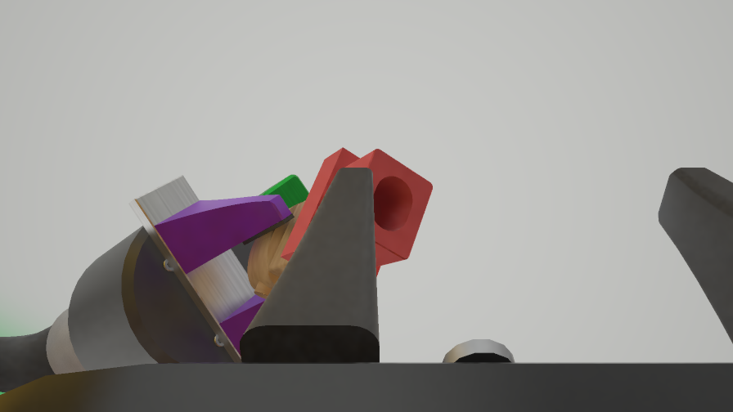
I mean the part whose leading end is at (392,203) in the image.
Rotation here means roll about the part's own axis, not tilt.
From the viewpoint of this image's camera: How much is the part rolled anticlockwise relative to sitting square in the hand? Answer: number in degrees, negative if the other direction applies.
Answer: 30
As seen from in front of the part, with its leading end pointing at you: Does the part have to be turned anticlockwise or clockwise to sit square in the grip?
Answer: clockwise
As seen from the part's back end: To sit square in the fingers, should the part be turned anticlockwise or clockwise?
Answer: anticlockwise
